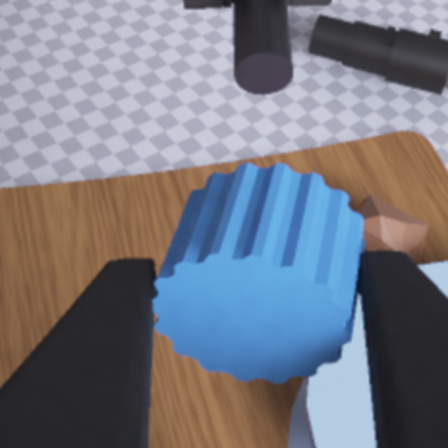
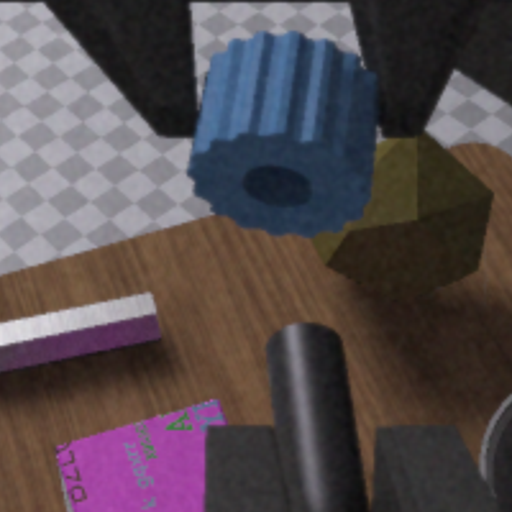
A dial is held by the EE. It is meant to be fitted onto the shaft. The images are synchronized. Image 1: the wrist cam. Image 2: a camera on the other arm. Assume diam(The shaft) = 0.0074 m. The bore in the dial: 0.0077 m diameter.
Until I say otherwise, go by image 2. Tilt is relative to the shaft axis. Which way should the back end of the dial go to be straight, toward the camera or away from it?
Away from the camera, by 8°.
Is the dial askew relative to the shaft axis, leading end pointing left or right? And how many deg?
Left, 14 deg
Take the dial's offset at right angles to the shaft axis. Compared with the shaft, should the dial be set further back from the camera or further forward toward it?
Further forward
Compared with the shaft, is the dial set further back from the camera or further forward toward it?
Further back
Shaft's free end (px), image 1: (263, 74)
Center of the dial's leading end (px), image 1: (273, 231)
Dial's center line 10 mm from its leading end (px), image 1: (255, 297)
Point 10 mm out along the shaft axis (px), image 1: (267, 133)
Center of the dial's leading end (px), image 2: (277, 186)
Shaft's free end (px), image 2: (304, 347)
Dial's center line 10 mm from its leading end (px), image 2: (289, 111)
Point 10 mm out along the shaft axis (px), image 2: (293, 266)
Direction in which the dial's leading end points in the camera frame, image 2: [-0.21, 0.71, -0.67]
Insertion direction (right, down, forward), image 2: [0.00, 0.59, -0.81]
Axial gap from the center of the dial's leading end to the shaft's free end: 22.7 mm
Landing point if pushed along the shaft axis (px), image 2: (301, 361)
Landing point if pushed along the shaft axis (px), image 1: (264, 85)
